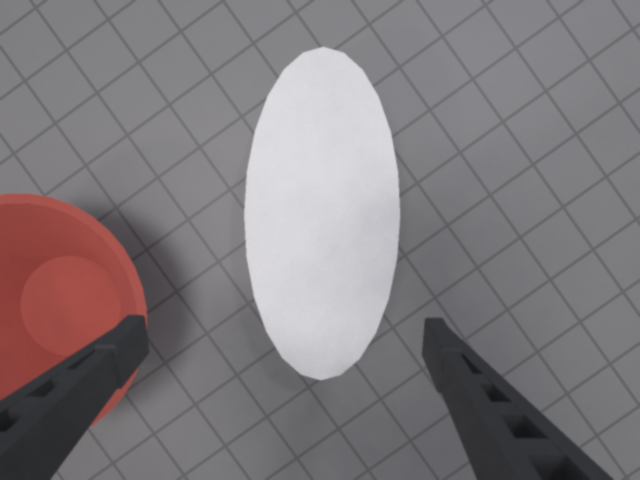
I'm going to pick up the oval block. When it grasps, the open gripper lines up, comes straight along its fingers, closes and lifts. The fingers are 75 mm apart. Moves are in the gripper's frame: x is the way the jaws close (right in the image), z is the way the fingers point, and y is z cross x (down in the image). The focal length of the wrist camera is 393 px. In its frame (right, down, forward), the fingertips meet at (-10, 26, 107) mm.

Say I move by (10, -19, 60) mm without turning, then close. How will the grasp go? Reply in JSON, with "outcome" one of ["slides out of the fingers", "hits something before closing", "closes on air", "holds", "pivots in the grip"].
{"outcome": "holds"}
